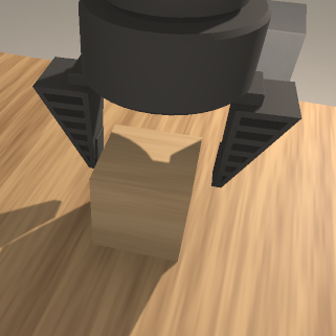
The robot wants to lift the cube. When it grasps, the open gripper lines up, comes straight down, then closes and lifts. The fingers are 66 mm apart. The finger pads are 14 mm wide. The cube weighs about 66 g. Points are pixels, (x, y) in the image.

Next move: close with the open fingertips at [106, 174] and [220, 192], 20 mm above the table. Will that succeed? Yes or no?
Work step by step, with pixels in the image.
Way in: clear.
The fingers overlap it by 28 mm from their tips.
Width at the pads: 48 mm
Once gripped, the pads press on it head-on.
Weight: about 66 g
Center of mass: [145, 192], 14 mm horizontally from the middle of where it's gripped
The pads can hold that.
Answer: Yes
